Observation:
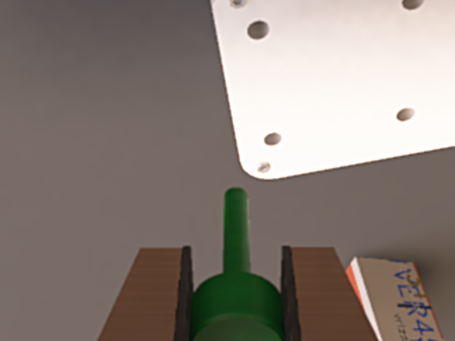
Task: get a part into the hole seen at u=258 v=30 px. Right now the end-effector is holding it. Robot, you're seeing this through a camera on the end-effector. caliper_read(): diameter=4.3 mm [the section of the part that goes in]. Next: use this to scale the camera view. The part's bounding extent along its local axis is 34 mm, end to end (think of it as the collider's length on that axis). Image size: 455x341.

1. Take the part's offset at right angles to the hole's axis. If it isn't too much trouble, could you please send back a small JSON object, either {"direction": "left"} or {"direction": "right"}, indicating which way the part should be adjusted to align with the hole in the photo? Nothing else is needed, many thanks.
{"direction": "right"}
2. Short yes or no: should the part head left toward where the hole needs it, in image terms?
No
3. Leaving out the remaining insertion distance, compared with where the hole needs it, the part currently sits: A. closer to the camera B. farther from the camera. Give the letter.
B
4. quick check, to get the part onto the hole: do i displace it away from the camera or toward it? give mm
toward the camera, 5 mm
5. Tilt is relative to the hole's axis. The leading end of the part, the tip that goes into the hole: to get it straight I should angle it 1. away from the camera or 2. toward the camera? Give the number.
2
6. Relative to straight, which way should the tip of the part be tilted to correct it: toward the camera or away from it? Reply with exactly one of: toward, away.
toward
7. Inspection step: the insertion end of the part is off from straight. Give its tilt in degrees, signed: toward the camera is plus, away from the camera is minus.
-12.2°
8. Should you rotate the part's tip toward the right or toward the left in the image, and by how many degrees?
Toward the left, 4.8°
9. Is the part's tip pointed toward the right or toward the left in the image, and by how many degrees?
Toward the right, 4.8°
